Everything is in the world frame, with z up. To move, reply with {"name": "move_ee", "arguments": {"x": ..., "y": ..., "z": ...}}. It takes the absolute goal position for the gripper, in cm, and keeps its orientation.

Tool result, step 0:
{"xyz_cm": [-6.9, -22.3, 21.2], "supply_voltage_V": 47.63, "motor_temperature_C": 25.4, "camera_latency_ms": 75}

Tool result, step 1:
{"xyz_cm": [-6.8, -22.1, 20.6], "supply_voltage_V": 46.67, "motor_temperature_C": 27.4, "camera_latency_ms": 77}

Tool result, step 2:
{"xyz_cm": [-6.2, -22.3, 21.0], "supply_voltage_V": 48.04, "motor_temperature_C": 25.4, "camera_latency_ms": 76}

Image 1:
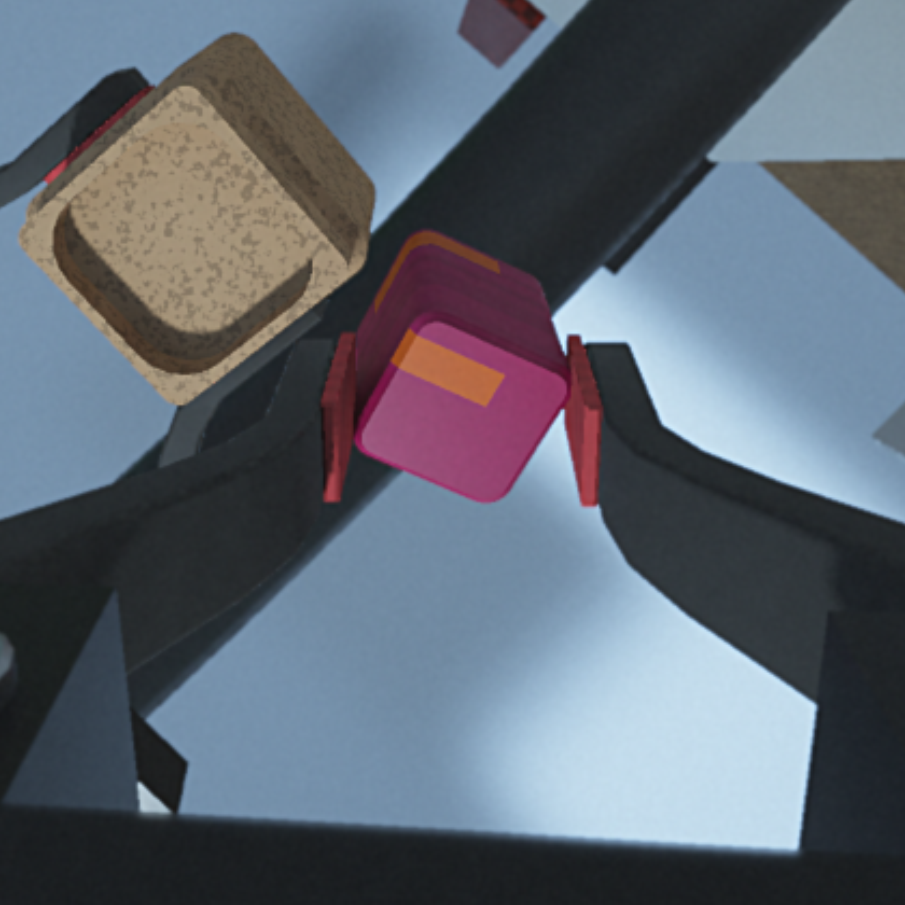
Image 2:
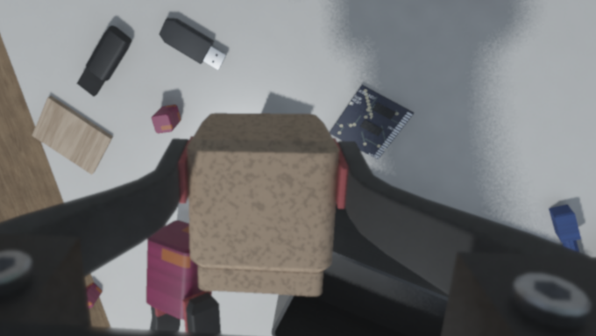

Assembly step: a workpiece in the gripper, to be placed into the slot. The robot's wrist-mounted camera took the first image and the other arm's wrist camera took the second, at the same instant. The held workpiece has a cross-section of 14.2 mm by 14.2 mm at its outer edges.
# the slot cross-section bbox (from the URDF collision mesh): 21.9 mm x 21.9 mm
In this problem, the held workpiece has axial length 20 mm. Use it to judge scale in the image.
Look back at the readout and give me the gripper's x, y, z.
[-6.2, -22.3, 21.0]
